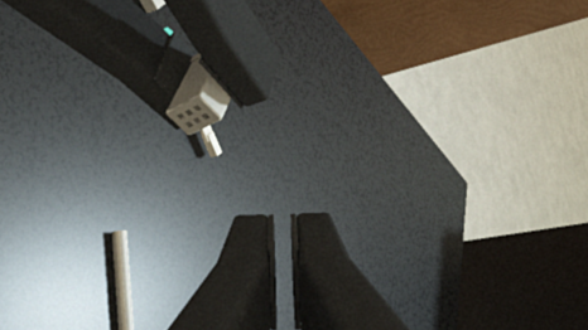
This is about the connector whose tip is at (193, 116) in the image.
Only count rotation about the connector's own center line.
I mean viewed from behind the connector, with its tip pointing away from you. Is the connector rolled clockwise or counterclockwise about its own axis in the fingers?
clockwise
